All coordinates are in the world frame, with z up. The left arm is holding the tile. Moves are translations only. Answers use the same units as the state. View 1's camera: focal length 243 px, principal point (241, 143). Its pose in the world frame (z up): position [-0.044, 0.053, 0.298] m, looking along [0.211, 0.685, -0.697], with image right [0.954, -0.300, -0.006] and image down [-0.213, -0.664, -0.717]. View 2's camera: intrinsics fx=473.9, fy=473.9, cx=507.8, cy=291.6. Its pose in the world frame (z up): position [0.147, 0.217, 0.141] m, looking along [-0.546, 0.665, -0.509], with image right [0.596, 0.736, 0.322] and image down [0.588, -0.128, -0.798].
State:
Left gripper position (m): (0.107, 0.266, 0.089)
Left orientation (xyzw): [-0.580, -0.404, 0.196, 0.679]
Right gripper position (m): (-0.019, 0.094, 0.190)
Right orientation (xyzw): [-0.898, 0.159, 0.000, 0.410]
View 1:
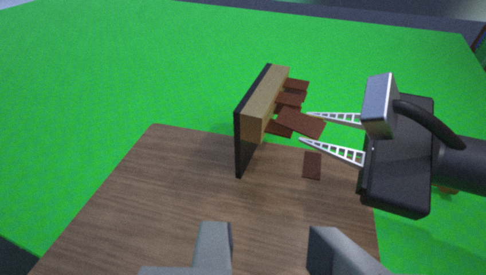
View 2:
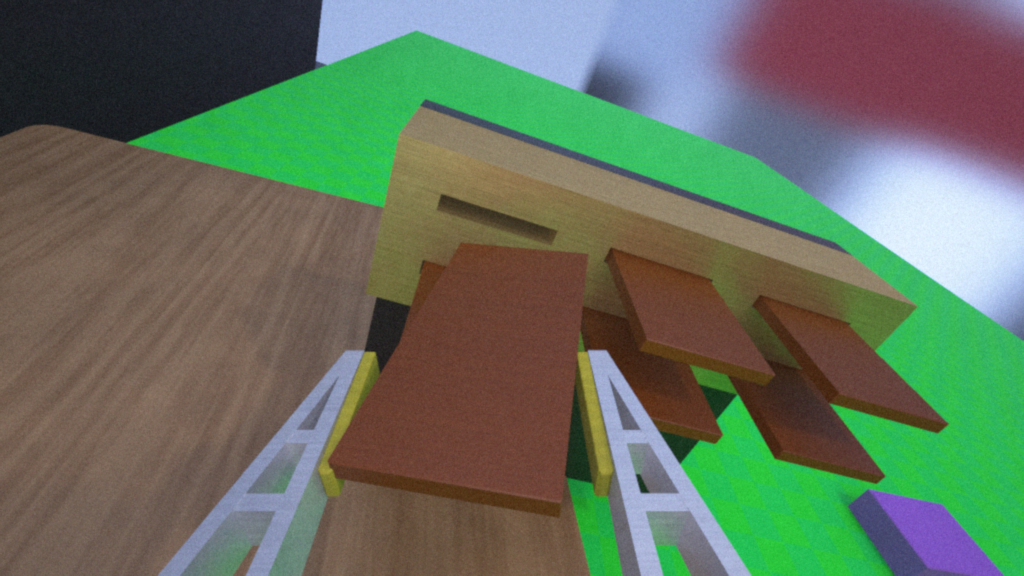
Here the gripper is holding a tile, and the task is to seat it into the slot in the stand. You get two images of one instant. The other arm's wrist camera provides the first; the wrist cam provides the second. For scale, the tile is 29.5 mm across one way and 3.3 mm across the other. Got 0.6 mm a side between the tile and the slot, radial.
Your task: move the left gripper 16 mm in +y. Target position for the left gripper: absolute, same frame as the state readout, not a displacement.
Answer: (0.107, 0.282, 0.089)

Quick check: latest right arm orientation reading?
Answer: [-0.898, 0.159, 0.000, 0.410]
